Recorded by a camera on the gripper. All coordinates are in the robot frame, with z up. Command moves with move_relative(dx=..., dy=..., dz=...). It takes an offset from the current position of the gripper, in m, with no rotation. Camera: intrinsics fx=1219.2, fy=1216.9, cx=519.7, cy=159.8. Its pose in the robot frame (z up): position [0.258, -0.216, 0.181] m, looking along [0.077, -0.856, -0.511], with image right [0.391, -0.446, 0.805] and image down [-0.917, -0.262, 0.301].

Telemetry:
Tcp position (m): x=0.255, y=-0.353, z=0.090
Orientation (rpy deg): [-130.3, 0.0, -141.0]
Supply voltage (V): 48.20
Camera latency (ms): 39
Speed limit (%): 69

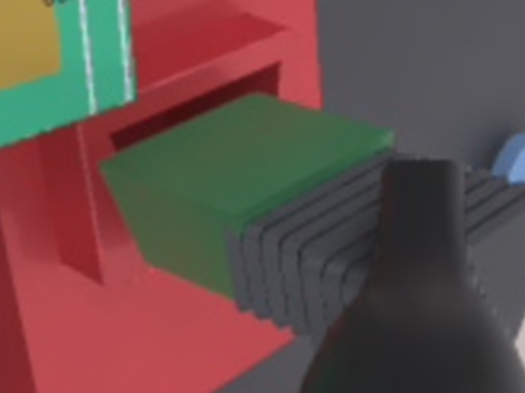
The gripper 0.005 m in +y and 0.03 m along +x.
move_relative(dx=0.030, dy=0.005, dz=0.000)
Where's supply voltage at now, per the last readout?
48.20 V
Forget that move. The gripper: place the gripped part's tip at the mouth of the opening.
move_relative(dx=0.004, dy=-0.004, dz=-0.002)
